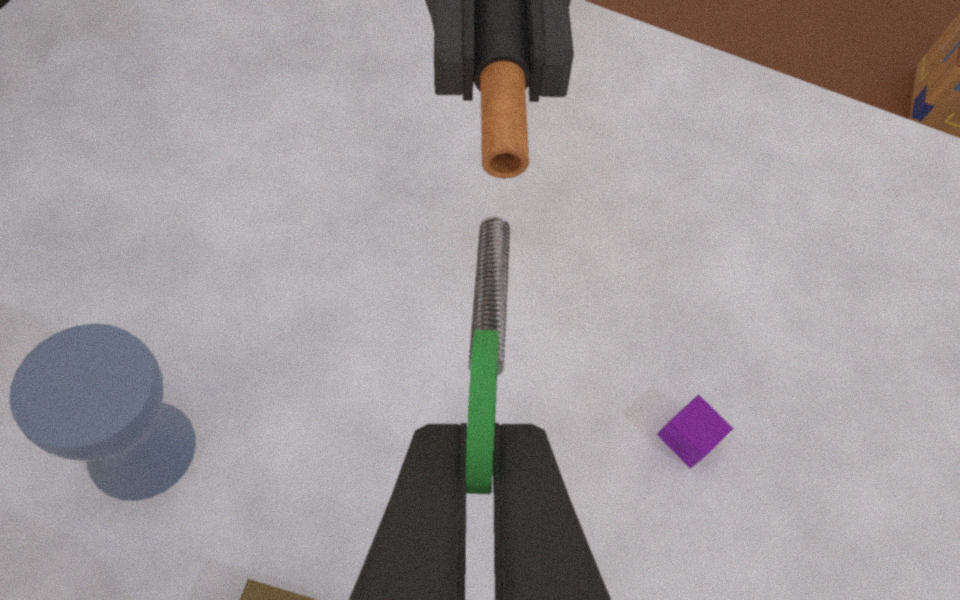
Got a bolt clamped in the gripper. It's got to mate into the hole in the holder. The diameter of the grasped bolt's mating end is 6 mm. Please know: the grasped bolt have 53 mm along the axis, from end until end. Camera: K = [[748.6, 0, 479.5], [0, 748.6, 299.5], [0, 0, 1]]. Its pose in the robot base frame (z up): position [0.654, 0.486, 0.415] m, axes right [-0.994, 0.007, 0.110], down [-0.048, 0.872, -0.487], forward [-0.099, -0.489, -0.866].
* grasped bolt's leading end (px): [494, 227]
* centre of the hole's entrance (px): [505, 164]
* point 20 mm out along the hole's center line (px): [508, 247]
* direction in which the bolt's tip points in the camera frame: [0.06, -0.75, 0.66]
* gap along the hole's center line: 1.53 cm
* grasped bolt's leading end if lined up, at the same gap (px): [507, 226]
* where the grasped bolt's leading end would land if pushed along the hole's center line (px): [493, 164]

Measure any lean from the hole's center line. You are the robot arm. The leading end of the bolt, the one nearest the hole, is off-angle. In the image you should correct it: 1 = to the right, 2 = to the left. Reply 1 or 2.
2

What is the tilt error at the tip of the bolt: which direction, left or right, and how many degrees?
Right, 3.3°

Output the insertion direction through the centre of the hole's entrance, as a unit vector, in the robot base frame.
[0.00, -1.00, -0.02]

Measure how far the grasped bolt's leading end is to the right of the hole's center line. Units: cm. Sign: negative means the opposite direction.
-0.24

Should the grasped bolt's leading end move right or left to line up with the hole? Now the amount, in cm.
0.24 cm right

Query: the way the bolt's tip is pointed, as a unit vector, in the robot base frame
[-0.09, -0.97, -0.21]

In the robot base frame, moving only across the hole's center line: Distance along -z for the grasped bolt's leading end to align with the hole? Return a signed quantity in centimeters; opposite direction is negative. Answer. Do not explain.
-0.04

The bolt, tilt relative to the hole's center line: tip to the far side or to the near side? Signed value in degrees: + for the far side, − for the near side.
11.1

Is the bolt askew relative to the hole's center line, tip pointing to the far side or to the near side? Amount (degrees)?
11.1 deg to the far side
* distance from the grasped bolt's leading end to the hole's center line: 0.24 cm
